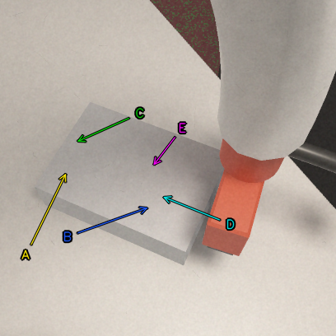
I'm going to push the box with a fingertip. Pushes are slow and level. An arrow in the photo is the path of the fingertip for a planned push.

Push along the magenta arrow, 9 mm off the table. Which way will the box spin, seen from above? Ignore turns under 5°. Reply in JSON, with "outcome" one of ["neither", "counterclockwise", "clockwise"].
{"outcome": "neither"}
